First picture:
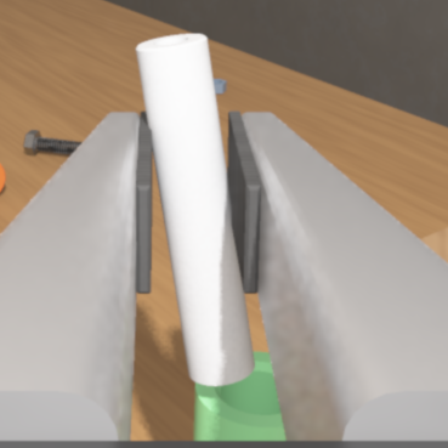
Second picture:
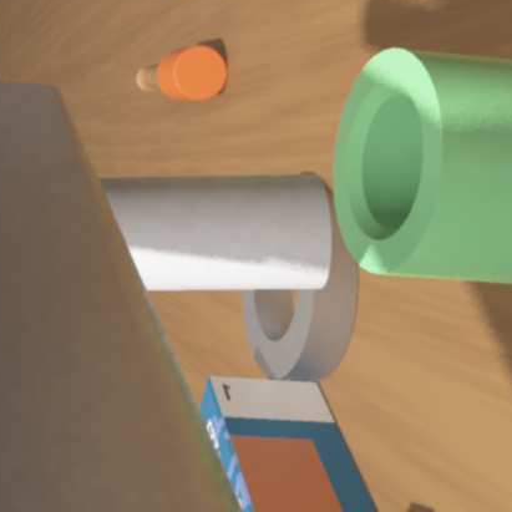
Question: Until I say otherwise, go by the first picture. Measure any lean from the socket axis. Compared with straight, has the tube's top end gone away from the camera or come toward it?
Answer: Away
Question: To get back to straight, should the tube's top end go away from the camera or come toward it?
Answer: Toward
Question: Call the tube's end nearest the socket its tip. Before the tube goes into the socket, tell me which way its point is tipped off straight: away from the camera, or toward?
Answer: Toward
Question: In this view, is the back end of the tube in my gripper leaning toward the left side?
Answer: Yes
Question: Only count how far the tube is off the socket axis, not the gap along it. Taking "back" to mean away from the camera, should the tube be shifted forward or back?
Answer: back
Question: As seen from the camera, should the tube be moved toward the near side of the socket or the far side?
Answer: far
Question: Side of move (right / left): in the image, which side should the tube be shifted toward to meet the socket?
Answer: Right
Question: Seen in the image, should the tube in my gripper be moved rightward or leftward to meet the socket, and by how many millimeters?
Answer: Rightward, 6.4 mm
